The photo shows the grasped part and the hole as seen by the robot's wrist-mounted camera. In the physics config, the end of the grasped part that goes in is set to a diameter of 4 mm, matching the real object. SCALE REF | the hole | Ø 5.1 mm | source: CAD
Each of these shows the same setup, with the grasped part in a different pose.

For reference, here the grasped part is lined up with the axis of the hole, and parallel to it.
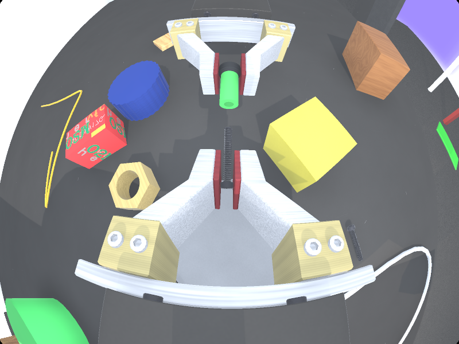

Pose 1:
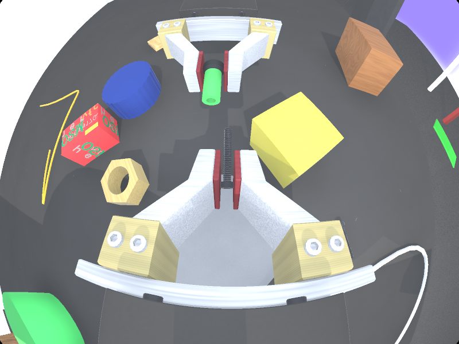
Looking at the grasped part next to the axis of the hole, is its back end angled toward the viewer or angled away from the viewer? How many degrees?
3° toward
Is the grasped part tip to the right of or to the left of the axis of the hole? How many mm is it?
9.5 mm right
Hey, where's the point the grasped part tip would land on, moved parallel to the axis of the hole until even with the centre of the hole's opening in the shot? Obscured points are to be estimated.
x=228, y=100
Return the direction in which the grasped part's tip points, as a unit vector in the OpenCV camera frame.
[0.01, -0.98, 0.22]

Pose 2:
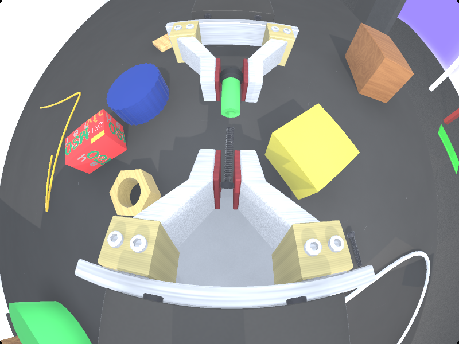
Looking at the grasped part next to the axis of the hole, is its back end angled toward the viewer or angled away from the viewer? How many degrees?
1° away
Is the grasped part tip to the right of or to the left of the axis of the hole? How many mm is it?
0.0 mm
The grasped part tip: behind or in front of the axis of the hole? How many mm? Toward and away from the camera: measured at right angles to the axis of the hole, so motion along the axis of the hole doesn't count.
0.5 mm in front
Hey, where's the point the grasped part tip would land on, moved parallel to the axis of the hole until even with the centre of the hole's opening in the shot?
x=230, y=112
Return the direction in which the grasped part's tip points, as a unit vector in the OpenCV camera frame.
[0.06, -0.99, 0.13]

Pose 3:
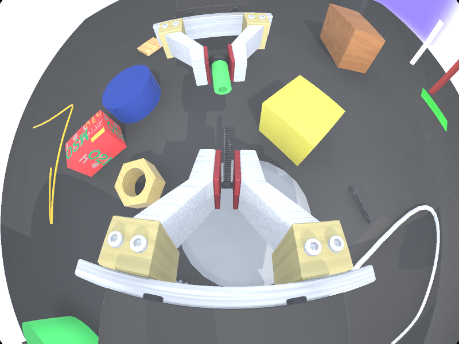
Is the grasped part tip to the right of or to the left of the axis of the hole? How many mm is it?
0.0 mm
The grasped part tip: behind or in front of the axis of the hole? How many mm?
3.0 mm in front
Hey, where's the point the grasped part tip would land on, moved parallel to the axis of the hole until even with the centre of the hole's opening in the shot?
x=222, y=86
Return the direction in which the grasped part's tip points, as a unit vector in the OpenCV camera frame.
[0.02, -0.99, 0.17]

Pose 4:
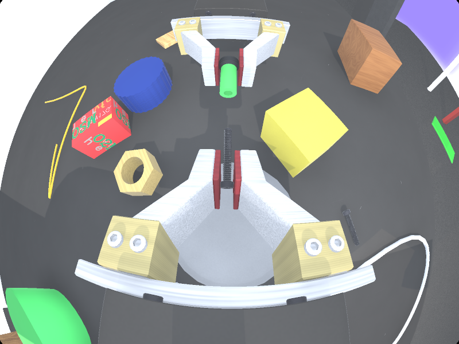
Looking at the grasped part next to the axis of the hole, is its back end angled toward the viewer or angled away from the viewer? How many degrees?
4° toward
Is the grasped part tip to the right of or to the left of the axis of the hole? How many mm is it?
0.4 mm right
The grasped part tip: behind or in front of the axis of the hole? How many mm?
4.1 mm in front
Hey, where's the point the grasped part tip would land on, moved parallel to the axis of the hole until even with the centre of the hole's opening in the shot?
x=229, y=89
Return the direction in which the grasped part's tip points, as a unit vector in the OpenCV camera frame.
[0.01, -0.97, 0.24]

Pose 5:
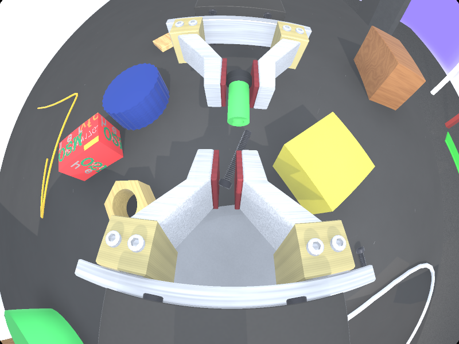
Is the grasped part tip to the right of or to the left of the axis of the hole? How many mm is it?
4.6 mm right
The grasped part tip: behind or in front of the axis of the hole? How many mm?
9.3 mm behind
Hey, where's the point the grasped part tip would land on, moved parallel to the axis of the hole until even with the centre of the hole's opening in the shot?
x=248, y=130
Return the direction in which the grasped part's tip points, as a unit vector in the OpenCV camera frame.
[0.40, -0.90, 0.15]
